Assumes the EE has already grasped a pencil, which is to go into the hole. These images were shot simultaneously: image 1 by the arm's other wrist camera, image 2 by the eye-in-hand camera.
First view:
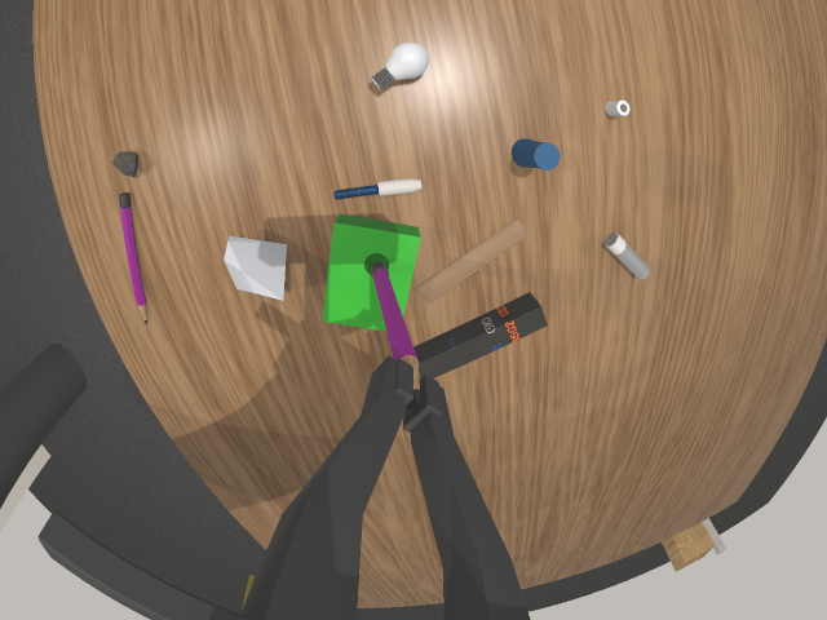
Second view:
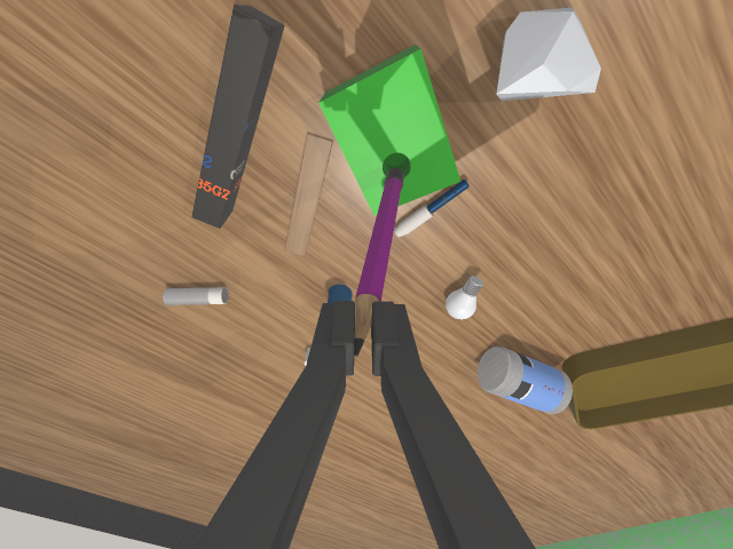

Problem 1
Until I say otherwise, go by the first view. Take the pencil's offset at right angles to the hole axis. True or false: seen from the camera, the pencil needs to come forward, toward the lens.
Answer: False
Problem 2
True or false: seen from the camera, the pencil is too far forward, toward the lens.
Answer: True
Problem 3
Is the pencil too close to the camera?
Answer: Yes.
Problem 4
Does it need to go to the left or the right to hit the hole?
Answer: left
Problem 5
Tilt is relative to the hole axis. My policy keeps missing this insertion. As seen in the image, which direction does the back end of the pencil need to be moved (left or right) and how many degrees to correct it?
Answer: Left, 9 degrees
